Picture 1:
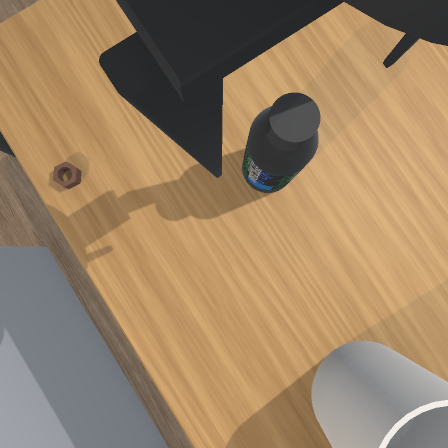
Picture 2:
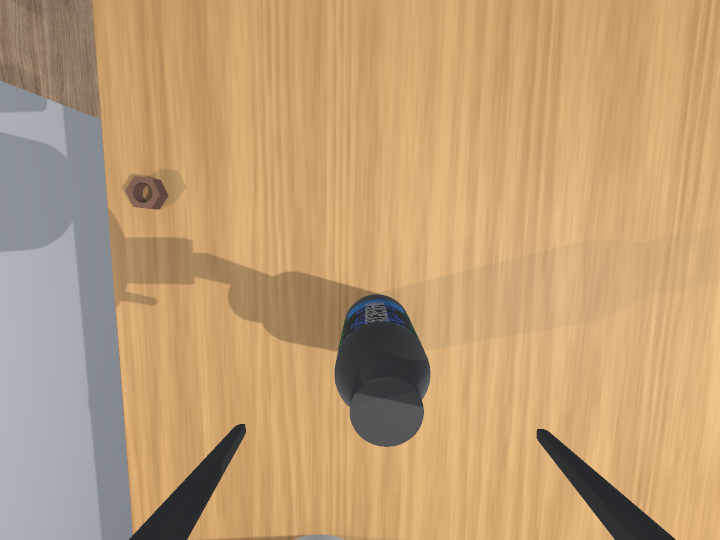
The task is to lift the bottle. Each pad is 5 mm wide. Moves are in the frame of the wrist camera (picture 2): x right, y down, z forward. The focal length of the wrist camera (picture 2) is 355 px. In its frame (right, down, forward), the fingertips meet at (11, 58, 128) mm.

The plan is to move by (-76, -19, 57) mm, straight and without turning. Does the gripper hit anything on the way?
Yes

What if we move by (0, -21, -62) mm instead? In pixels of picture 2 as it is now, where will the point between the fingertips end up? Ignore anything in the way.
(419, 472)

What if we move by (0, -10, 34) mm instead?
(384, 376)
